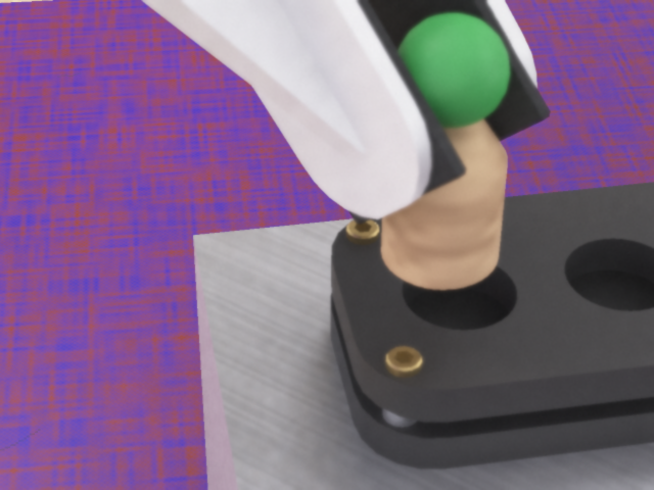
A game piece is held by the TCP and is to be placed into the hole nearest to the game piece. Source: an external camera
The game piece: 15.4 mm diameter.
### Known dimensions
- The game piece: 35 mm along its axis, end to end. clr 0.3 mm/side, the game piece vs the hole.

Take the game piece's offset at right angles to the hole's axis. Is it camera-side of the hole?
Yes.
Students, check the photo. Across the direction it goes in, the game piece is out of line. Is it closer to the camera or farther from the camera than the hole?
Closer
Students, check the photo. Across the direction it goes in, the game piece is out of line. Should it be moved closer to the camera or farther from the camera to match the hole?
Farther
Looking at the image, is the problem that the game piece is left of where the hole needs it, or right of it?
It's left of it.
